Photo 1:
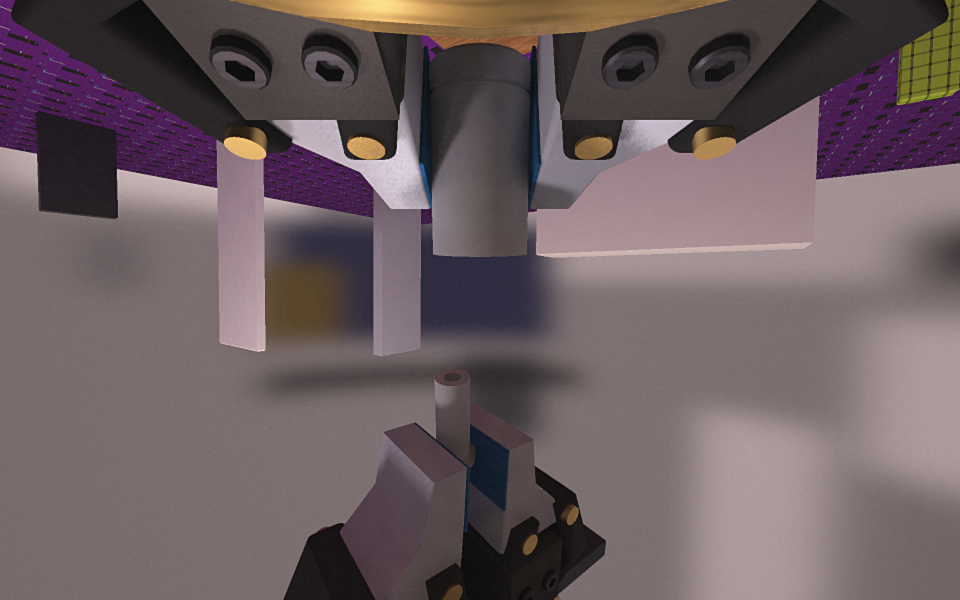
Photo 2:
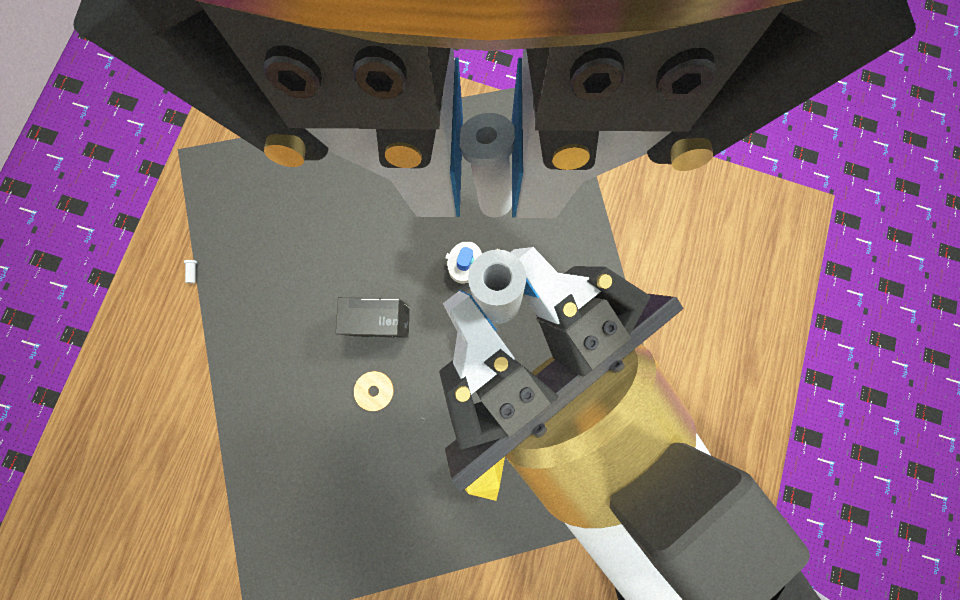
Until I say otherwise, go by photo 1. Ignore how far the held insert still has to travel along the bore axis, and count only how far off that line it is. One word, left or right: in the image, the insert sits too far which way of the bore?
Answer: left
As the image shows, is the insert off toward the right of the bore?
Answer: No
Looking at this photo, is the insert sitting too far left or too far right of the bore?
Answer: It's sitting too far left.
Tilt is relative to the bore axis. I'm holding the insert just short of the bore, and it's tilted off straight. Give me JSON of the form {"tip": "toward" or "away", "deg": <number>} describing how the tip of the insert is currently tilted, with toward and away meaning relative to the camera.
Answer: {"tip": "toward", "deg": 7}
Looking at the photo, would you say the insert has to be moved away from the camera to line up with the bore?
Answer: No
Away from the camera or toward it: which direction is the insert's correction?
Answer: Toward the camera.
